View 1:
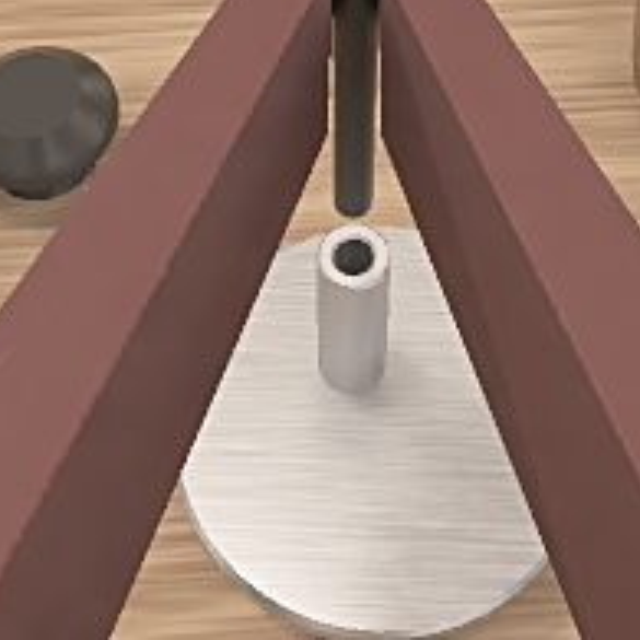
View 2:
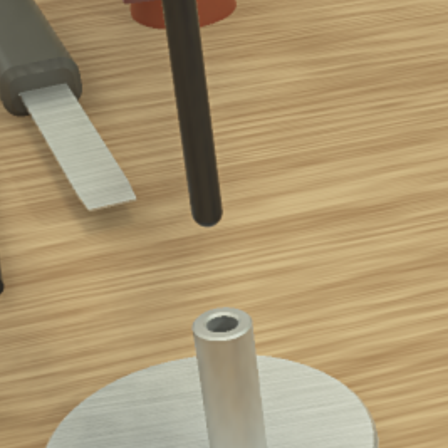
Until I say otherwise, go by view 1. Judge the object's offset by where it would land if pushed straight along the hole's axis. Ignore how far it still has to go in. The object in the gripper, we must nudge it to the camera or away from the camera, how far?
Away from the camera, 3.0 mm.
